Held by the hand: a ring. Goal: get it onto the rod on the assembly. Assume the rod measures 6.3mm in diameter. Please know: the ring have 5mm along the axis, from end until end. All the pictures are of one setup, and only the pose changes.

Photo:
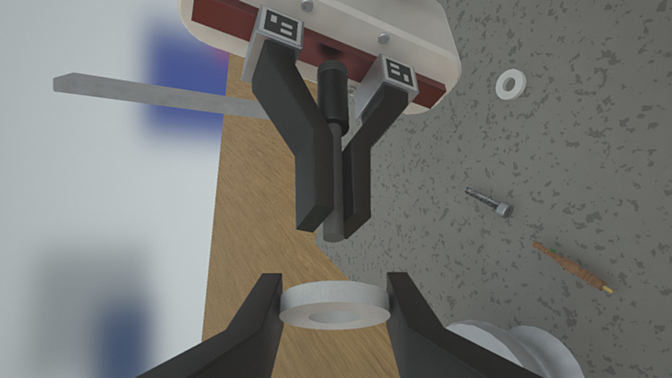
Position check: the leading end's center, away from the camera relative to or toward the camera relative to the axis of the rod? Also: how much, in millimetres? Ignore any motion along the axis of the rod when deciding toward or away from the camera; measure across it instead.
away, 3.0 mm

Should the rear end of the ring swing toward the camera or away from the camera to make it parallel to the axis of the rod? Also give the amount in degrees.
0°

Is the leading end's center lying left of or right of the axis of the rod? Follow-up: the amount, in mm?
right, 0.2 mm

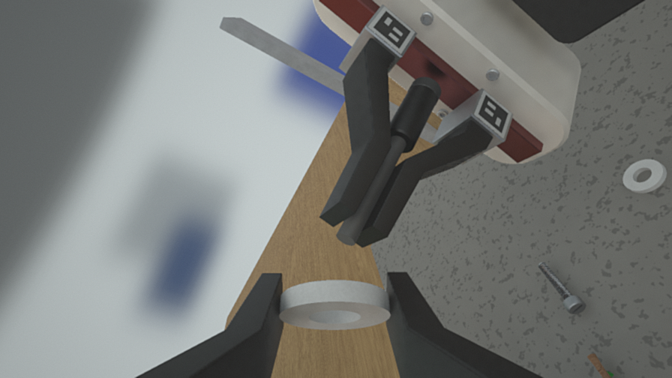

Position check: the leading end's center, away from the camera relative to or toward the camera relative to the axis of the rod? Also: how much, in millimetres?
away, 0.4 mm

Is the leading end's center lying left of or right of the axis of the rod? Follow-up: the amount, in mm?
right, 5.0 mm

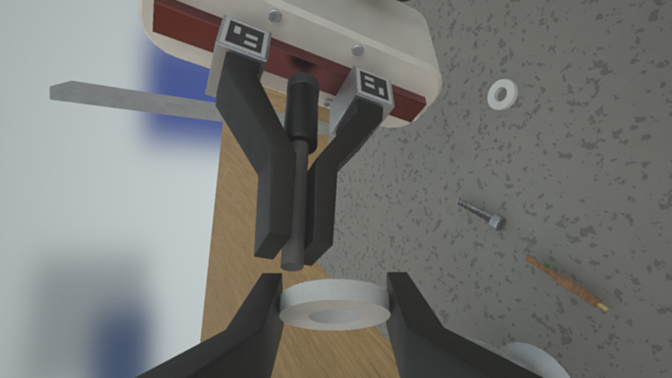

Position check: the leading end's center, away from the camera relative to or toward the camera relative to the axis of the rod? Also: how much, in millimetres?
away, 5.9 mm

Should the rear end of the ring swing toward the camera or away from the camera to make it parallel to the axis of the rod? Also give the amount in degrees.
0°

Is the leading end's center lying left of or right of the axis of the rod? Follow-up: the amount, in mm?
right, 11.9 mm

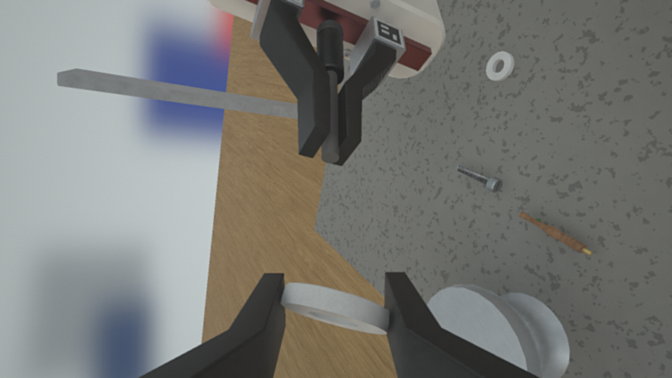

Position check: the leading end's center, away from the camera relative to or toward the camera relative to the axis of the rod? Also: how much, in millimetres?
away, 0.2 mm

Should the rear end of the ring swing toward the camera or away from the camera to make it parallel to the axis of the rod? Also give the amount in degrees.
toward, 8°

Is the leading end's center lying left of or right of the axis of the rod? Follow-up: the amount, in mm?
right, 1.9 mm
